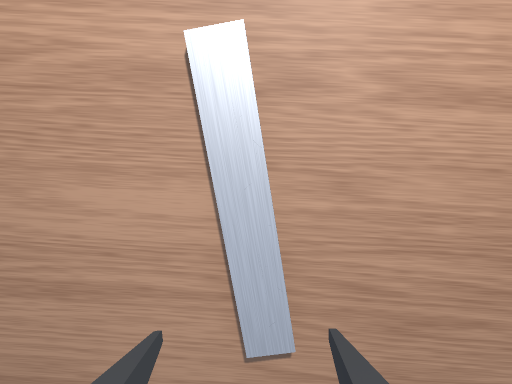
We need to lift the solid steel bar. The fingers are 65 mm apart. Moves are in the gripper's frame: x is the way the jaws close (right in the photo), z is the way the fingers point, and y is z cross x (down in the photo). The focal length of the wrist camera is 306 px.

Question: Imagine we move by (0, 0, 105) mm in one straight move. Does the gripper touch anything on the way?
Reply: No.

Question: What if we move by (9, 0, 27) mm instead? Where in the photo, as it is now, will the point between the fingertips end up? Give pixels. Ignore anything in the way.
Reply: (268, 297)

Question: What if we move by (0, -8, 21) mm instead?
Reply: (246, 288)

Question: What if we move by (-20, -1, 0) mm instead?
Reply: (194, 333)

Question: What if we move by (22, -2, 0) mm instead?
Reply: (300, 328)

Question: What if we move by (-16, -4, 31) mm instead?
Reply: (214, 285)

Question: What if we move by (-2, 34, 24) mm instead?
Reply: (246, 364)

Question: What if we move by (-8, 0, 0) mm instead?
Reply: (223, 335)
